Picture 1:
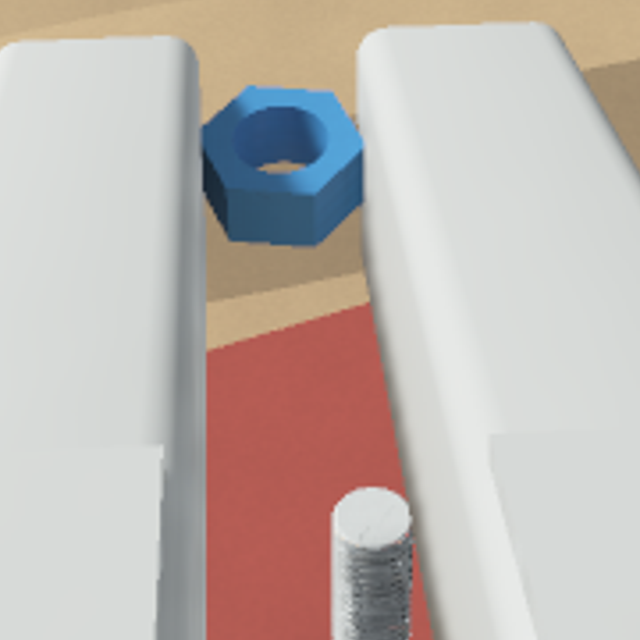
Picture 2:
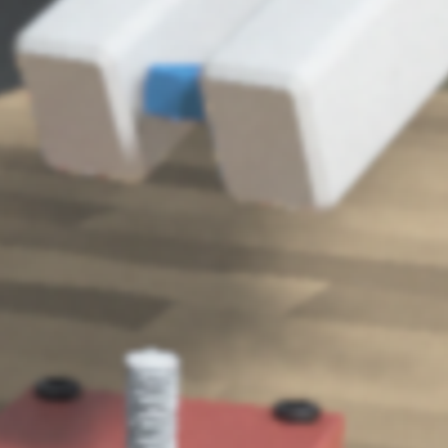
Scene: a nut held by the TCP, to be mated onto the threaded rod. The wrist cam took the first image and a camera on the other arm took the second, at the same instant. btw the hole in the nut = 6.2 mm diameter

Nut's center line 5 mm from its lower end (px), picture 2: [194, 70]

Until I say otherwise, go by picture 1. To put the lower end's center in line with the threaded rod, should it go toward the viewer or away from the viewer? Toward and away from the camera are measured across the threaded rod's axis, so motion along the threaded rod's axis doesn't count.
Toward

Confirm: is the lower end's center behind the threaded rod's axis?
Yes

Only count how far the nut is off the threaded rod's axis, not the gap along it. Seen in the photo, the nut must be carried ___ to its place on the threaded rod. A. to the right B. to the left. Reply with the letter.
A

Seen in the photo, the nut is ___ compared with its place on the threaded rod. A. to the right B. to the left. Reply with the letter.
B
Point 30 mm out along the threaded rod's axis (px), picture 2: [160, 98]
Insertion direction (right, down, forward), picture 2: [-0.05, 0.98, 0.21]
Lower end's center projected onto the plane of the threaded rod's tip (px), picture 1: [288, 488]
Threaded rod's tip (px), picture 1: [373, 516]
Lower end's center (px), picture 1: [282, 195]
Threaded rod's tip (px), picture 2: [152, 358]
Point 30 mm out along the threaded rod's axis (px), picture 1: [378, 214]
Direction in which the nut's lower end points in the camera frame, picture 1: [0.05, 0.72, 0.70]

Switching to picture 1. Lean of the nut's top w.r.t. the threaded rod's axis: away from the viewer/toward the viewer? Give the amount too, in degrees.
2° toward
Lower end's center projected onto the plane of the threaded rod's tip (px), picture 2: [182, 373]
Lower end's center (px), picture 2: [191, 115]

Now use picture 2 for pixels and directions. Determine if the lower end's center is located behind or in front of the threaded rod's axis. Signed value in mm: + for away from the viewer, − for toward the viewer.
-5.8

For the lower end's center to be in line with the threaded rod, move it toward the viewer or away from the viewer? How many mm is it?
5.8 mm away
